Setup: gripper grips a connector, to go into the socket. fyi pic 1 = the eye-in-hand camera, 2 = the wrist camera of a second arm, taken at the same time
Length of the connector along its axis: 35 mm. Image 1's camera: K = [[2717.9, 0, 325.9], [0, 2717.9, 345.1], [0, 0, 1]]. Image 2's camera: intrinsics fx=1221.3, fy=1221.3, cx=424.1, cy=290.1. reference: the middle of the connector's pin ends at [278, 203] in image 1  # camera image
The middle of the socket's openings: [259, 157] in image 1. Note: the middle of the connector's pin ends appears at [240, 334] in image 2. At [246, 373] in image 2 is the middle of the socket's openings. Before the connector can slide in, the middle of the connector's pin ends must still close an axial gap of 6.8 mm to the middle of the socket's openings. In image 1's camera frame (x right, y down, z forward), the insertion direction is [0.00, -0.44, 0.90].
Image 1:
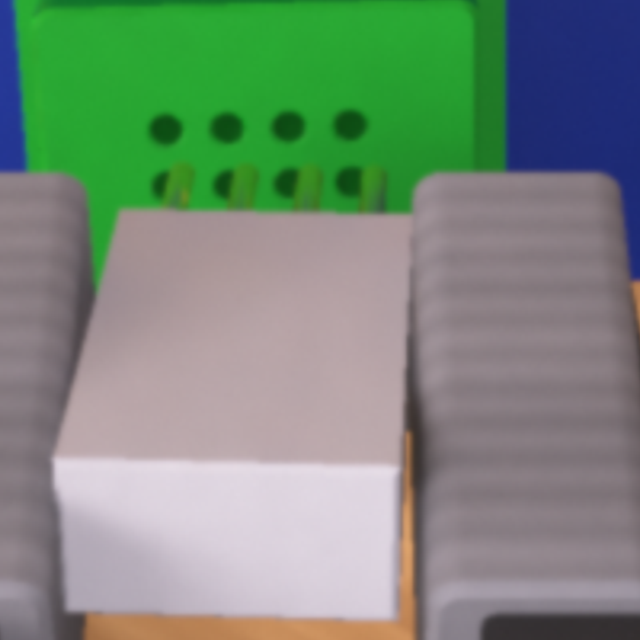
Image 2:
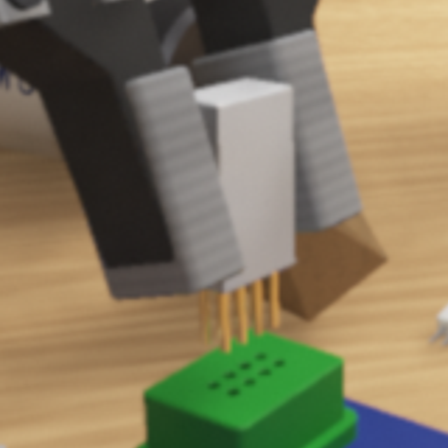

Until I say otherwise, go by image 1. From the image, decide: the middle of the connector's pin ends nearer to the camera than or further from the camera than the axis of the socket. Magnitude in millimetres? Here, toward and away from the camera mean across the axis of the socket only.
0.1 mm nearer
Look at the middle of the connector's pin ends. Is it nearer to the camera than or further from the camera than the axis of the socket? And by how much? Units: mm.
0.1 mm nearer
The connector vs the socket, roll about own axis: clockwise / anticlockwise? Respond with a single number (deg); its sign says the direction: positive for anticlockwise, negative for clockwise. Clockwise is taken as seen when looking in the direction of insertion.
-1
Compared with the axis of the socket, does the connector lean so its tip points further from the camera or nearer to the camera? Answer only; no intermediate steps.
nearer
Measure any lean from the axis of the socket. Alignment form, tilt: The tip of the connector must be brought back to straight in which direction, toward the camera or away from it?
The tip must be brought back 3° away from the camera.
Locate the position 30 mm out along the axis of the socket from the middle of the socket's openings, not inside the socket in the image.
[246, 395]
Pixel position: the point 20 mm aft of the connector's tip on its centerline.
[252, 380]
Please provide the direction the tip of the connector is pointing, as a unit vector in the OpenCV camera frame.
[0.05, -0.47, 0.88]
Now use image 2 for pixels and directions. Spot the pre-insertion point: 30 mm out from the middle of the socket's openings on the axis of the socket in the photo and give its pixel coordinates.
[241, 177]
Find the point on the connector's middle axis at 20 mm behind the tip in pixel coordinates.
[236, 198]
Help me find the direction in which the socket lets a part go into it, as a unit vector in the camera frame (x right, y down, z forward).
[-0.04, 0.91, 0.42]
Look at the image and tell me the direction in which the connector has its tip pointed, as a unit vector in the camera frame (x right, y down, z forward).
[-0.03, 0.93, 0.36]
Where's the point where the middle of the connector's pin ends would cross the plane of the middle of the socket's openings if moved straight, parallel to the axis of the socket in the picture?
[241, 376]
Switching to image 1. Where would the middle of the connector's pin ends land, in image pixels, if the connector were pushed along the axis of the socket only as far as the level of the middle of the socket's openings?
[280, 157]
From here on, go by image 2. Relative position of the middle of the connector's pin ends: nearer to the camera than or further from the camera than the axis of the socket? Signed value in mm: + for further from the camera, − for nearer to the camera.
-0.9
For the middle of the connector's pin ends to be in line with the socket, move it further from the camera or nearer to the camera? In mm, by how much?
0.9 mm further
